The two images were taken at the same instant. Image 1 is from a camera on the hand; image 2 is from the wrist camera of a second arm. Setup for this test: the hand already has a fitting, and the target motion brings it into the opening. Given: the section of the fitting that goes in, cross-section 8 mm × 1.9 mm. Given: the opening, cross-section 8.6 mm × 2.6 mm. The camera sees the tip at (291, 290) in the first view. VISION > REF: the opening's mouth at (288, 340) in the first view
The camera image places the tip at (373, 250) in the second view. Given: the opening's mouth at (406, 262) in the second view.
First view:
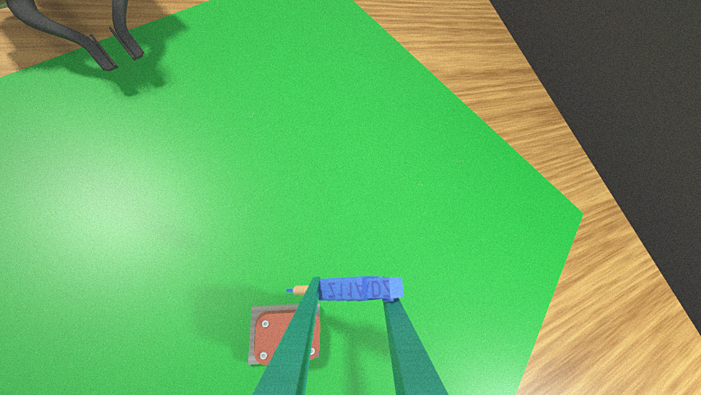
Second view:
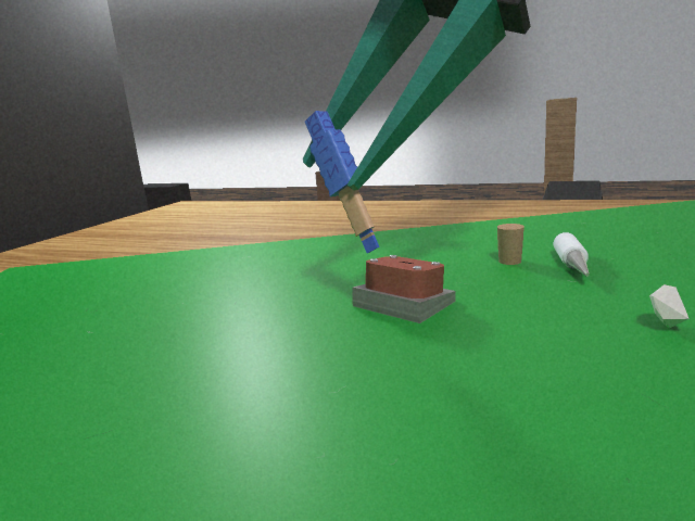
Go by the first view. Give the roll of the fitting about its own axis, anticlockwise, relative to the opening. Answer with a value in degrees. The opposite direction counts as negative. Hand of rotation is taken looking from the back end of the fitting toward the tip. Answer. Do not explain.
0

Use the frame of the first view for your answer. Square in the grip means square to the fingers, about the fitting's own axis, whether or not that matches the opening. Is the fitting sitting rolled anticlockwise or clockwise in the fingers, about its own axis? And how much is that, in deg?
anticlockwise, 3°

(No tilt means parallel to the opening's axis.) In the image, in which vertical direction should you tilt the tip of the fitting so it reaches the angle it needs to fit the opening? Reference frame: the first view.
Up

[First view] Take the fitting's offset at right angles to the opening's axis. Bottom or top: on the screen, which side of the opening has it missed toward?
top

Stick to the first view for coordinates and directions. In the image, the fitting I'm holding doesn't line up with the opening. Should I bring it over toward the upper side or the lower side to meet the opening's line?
lower

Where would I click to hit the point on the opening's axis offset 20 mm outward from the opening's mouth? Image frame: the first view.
(292, 348)

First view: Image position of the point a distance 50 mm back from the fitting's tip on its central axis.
(350, 288)

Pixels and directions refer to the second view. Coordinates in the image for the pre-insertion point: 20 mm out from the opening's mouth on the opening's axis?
(407, 227)

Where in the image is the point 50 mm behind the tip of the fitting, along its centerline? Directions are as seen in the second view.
(335, 163)

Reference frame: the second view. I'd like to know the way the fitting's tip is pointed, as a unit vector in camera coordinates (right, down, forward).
[0.38, 0.92, -0.12]

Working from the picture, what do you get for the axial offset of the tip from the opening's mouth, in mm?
10.6 mm

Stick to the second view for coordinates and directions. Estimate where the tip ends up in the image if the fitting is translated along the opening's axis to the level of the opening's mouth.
(372, 270)

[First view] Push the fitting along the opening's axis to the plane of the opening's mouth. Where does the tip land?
(289, 289)

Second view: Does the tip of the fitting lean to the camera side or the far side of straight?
It leans to the camera side, by 16°.

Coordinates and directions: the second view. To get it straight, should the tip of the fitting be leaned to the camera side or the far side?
Lean it 16° to the far side.

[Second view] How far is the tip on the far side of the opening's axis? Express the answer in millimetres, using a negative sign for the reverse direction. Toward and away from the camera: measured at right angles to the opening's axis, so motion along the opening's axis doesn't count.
-25.3

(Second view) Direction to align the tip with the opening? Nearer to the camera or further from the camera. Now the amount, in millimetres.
further, 25.3 mm
